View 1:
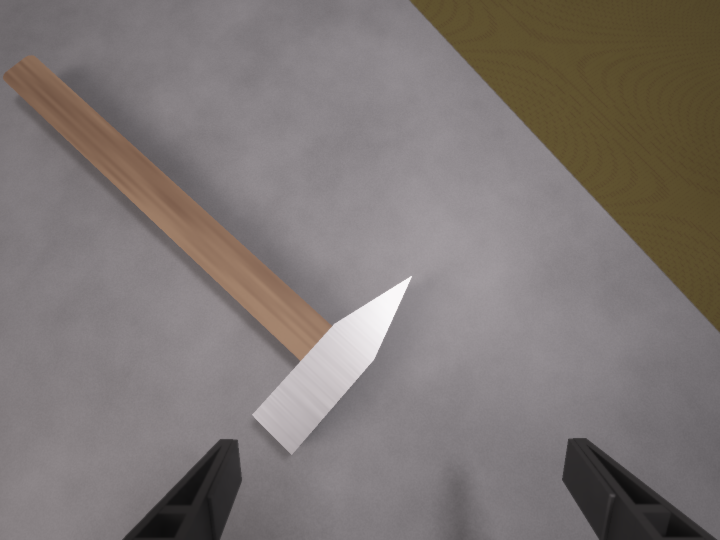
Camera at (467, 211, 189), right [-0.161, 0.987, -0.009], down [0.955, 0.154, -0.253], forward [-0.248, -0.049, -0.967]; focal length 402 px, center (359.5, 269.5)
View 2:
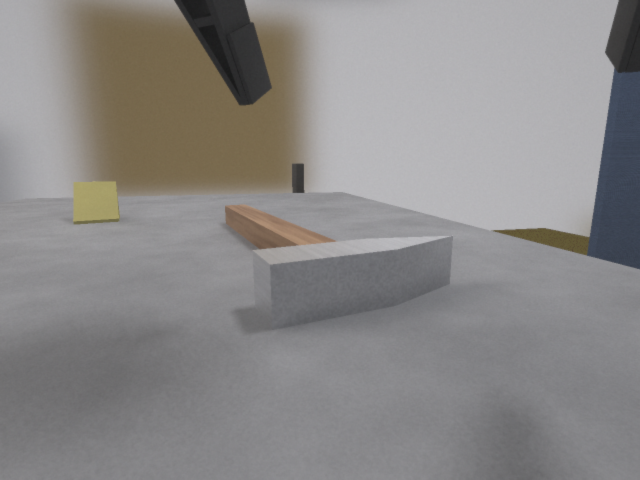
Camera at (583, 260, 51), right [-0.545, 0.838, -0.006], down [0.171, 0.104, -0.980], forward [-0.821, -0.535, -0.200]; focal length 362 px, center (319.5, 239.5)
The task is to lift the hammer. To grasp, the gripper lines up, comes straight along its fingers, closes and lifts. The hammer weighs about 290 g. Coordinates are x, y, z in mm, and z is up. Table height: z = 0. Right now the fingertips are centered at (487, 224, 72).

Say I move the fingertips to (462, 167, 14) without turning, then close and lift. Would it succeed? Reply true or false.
false

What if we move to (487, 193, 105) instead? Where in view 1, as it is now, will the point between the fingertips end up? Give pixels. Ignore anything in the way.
(255, 465)

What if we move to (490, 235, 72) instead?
(441, 479)
